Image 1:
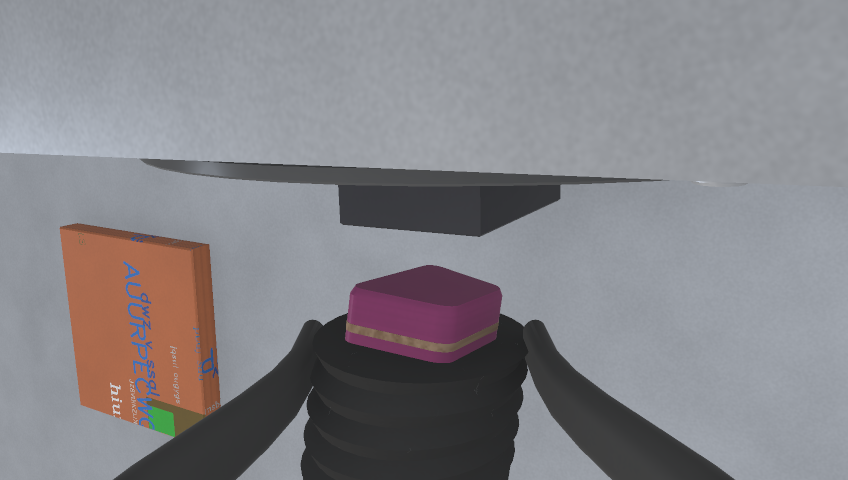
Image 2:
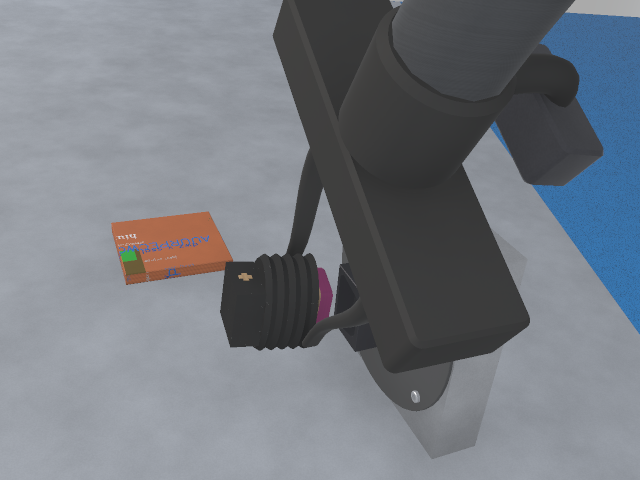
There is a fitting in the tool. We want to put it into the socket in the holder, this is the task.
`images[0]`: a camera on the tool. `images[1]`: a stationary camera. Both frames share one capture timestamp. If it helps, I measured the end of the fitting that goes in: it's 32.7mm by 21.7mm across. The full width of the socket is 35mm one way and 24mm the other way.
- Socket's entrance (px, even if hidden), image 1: (457, 211)
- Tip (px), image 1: (435, 285)
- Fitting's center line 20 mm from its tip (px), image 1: (423, 376)
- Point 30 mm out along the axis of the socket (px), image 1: (460, 348)
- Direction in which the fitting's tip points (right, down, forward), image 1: [0.12, -0.97, -0.19]
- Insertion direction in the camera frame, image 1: [-0.03, -0.98, -0.22]
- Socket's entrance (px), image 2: (346, 308)
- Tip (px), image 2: (324, 300)
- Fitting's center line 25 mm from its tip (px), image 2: (281, 302)
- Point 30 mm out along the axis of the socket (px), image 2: (298, 318)
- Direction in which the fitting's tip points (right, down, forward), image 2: [0.94, 0.00, 0.33]
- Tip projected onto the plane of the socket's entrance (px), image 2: (346, 296)
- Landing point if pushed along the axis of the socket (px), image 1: (433, 217)
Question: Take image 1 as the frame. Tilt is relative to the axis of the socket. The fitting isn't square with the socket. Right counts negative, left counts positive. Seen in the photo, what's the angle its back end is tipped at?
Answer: 9°
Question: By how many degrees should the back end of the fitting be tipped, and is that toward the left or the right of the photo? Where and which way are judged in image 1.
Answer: 9°, toward the right.
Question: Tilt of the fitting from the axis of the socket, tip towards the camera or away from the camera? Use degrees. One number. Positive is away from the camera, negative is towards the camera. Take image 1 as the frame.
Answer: +1
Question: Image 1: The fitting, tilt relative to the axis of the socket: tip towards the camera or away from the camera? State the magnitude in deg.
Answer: 1 deg away
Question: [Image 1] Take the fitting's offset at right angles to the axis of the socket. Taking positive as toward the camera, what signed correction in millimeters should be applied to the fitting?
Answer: -5.6 mm
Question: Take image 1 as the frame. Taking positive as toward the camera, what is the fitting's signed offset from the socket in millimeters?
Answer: +5.6 mm
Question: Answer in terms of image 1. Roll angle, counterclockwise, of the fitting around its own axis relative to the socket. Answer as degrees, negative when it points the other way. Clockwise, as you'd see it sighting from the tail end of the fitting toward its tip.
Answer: +1
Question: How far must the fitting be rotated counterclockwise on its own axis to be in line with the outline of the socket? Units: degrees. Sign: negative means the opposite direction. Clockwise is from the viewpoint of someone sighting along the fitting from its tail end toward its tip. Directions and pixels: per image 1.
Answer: -1
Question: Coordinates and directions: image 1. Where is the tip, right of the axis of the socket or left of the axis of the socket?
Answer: Left
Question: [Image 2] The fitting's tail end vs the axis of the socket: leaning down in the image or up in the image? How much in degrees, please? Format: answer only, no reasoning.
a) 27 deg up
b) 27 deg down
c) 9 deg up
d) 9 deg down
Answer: c
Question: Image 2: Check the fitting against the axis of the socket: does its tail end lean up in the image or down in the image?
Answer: Up
